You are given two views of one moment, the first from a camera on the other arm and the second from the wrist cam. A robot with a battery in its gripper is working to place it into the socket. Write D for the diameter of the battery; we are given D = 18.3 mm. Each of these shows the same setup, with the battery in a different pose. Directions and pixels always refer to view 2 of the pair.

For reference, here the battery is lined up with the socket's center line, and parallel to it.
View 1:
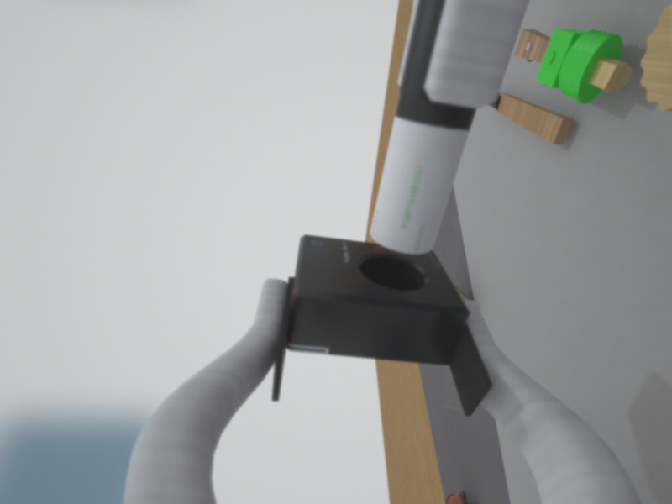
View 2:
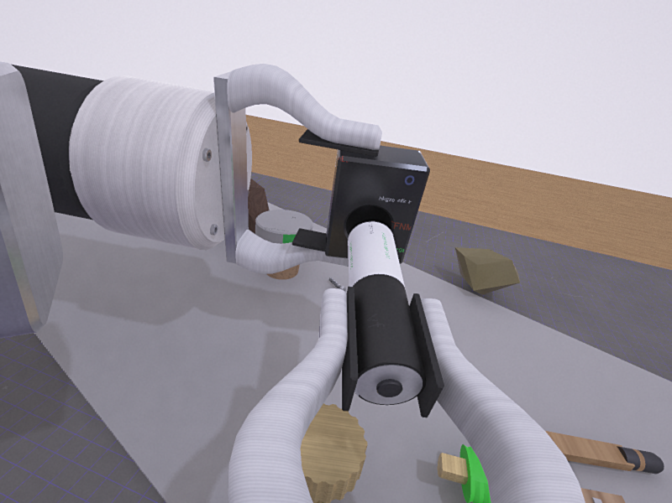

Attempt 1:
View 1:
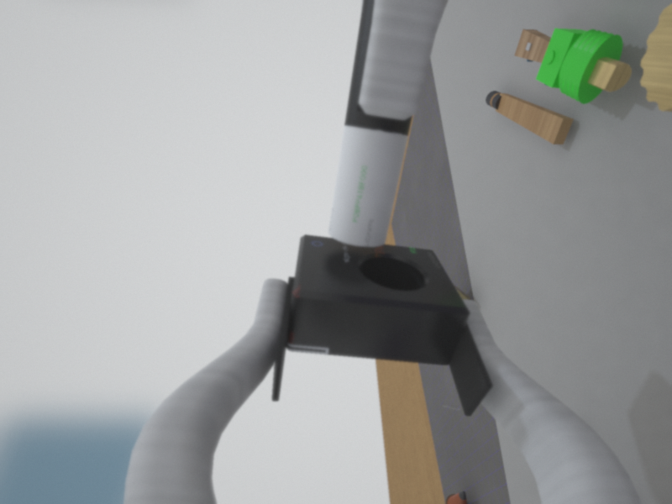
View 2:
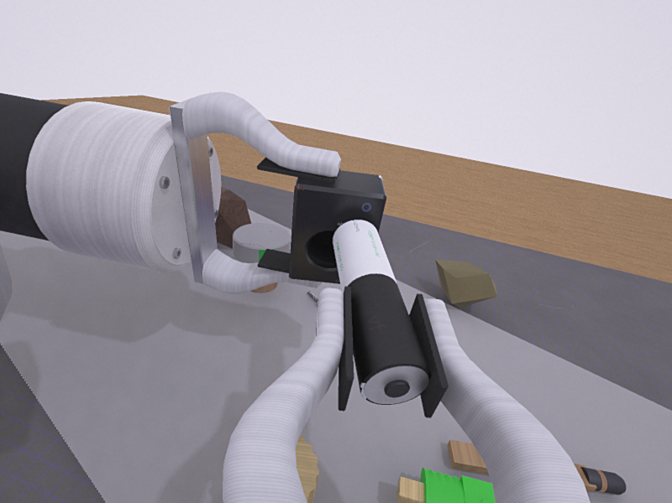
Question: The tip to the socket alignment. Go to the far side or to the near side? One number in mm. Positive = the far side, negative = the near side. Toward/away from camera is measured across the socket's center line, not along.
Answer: 10.0

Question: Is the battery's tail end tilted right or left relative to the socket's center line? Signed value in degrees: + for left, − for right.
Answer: -7.0

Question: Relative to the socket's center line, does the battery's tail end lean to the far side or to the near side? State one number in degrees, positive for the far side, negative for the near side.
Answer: 1.5

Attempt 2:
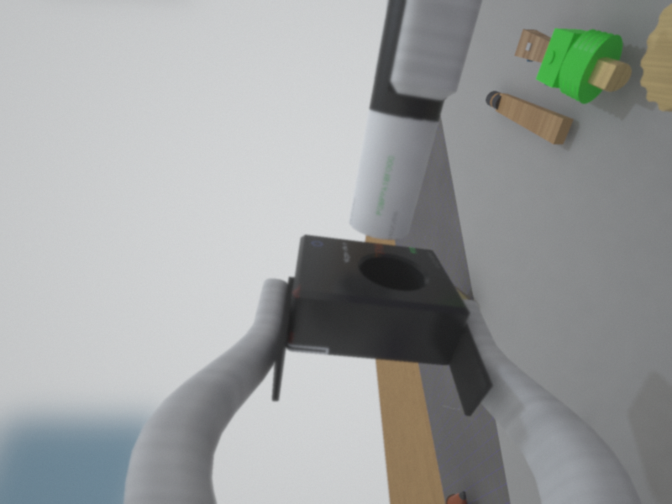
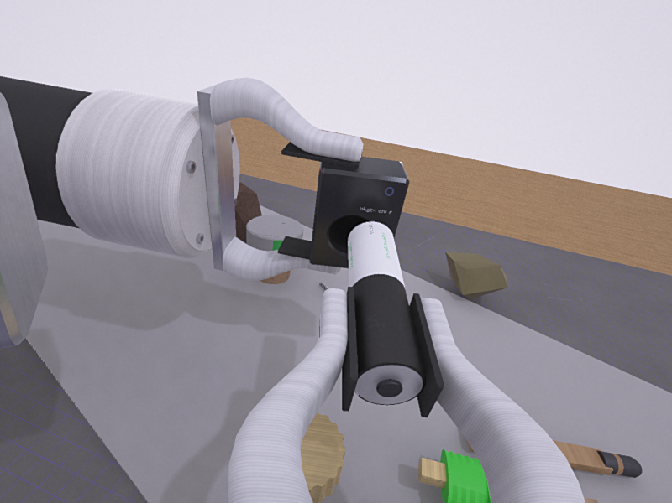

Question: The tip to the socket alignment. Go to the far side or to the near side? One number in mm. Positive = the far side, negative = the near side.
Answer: 4.1

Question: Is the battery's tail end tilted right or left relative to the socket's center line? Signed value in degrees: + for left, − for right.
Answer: 0.0

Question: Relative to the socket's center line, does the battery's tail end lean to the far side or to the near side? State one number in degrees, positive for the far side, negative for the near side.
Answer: 0.0
